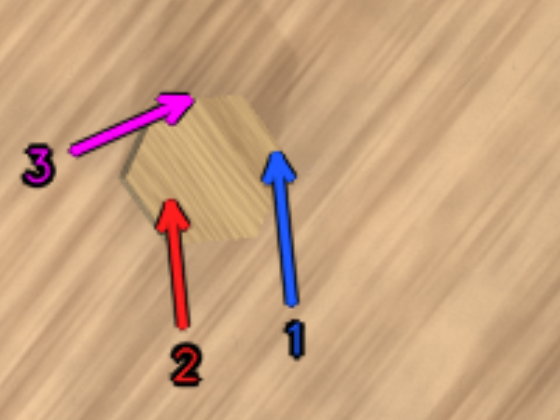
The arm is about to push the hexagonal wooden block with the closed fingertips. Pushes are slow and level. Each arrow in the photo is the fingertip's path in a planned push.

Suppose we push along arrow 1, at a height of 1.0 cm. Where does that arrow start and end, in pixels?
From (291, 302) to (276, 156)

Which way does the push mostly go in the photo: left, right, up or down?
up

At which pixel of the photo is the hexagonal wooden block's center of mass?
(201, 170)

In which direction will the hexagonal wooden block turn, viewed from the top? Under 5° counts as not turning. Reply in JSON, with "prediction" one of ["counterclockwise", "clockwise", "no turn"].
{"prediction": "counterclockwise"}
